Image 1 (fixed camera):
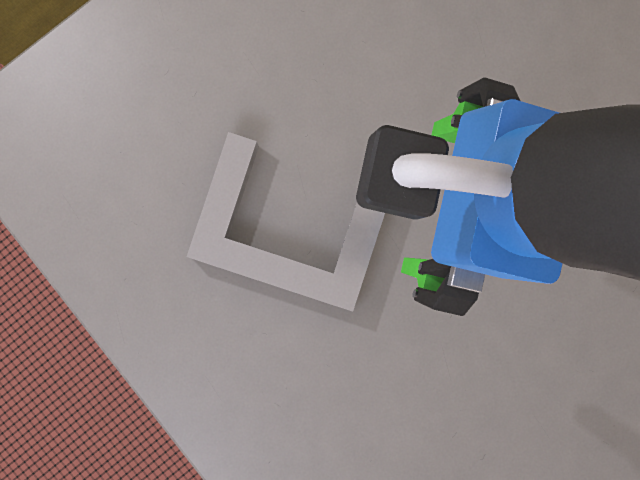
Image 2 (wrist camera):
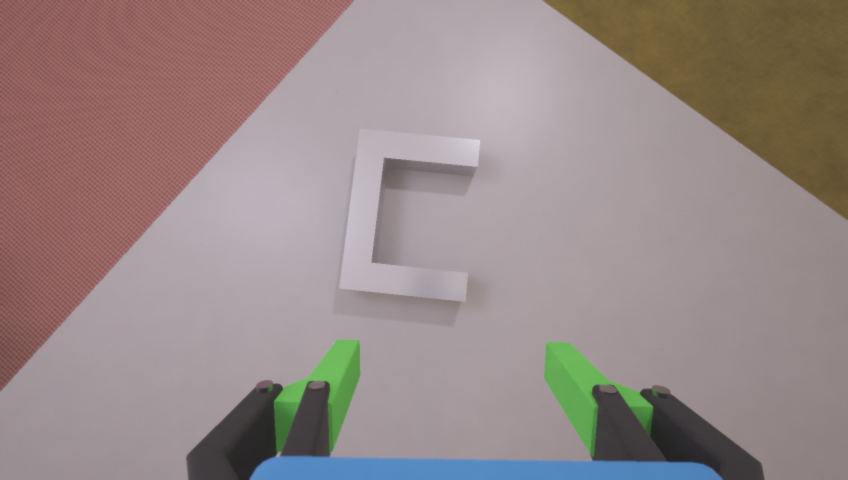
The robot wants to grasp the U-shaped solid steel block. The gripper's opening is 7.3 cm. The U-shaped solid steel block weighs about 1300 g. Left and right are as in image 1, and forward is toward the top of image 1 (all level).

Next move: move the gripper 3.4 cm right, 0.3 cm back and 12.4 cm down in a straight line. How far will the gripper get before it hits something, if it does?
All the way
